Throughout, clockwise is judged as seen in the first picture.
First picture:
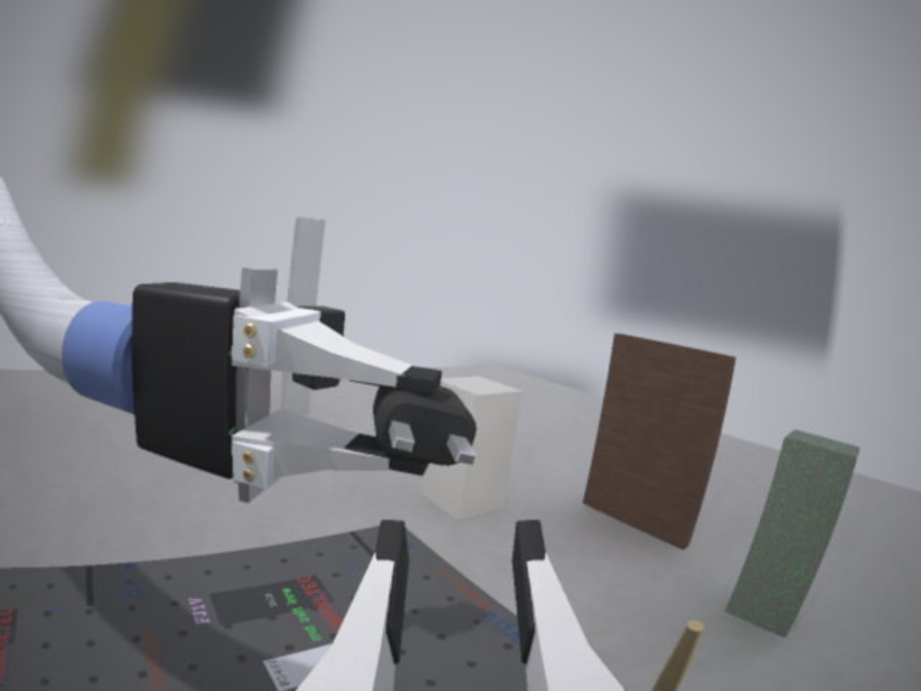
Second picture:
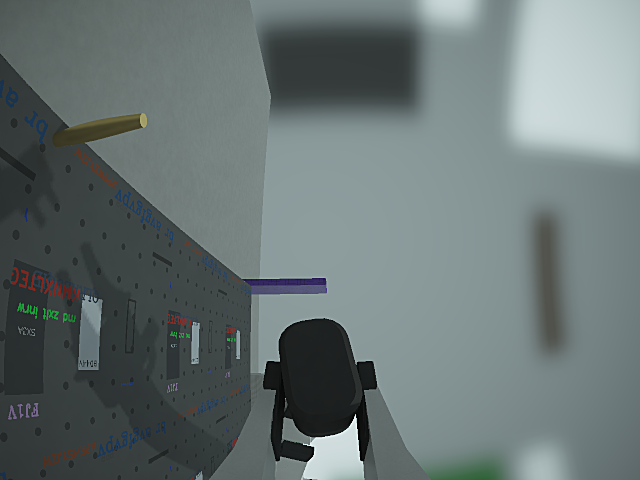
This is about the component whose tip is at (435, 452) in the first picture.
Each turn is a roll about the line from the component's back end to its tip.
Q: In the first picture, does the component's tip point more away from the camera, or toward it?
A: Toward

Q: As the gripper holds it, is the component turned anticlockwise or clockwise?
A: Clockwise

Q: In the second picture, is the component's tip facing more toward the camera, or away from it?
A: Away

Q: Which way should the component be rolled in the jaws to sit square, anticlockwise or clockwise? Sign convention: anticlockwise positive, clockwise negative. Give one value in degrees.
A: 11
